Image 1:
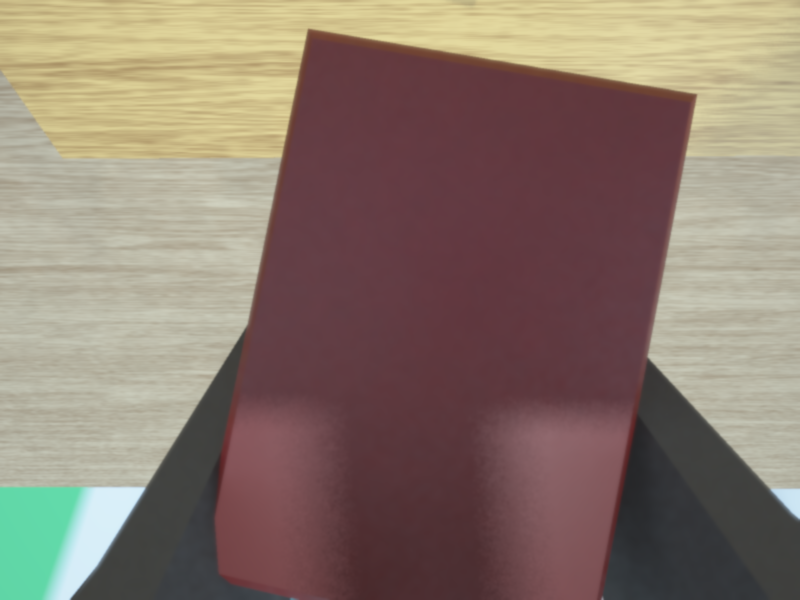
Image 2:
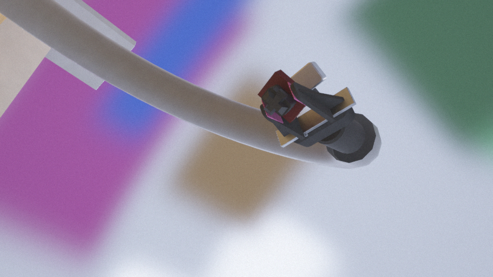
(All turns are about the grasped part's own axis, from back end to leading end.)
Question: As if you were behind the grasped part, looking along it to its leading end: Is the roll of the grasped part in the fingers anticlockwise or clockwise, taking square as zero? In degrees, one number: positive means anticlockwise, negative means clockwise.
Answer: -16
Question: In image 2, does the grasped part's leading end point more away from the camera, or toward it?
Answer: Toward
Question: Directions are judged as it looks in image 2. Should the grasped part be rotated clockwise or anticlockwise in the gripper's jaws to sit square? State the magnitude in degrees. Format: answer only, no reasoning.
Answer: 16 degrees clockwise
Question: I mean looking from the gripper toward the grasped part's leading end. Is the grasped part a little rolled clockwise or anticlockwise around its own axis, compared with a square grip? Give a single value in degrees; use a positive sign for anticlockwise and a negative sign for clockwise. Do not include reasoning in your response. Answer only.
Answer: -16
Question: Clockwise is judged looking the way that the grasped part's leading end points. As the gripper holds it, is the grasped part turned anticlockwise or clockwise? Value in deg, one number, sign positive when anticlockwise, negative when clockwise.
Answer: -16
